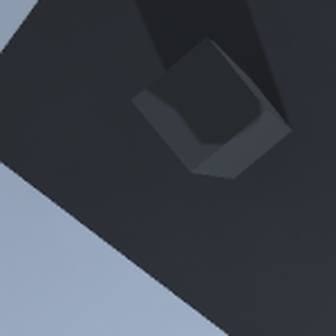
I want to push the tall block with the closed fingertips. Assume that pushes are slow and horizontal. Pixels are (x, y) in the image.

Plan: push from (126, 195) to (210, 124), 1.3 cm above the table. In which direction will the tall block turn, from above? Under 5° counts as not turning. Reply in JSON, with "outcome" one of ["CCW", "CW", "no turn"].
{"outcome": "CW"}
